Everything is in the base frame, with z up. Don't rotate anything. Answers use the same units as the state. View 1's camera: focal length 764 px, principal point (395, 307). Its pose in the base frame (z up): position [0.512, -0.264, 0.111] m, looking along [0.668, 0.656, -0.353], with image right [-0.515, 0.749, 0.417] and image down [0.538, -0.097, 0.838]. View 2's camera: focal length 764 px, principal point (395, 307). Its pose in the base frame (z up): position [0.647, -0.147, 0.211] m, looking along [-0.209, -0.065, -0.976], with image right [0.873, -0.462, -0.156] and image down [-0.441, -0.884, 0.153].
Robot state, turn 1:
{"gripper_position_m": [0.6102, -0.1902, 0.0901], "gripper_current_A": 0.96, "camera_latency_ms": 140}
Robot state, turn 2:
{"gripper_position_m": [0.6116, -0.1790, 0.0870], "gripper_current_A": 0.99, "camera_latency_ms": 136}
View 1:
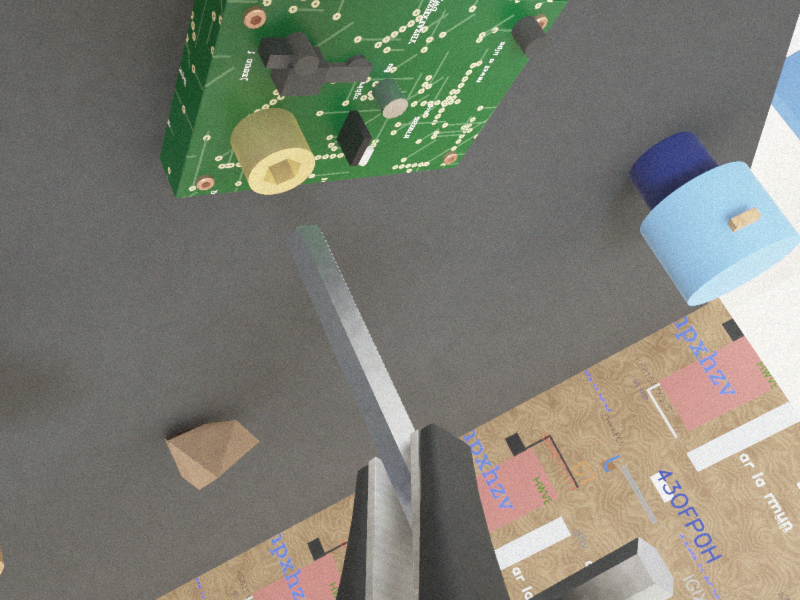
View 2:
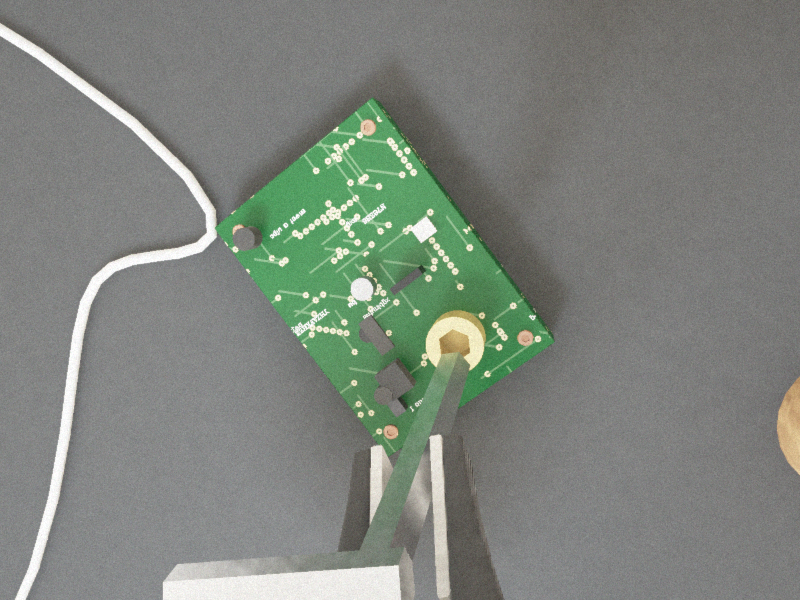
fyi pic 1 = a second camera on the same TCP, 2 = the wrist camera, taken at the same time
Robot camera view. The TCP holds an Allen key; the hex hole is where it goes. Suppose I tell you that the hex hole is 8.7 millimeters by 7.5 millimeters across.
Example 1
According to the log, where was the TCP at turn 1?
[0.6102, -0.1902, 0.0901]
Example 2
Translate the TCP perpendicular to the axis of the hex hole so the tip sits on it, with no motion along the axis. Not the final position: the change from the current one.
[-0.0002, 0.0019, 0.0000]
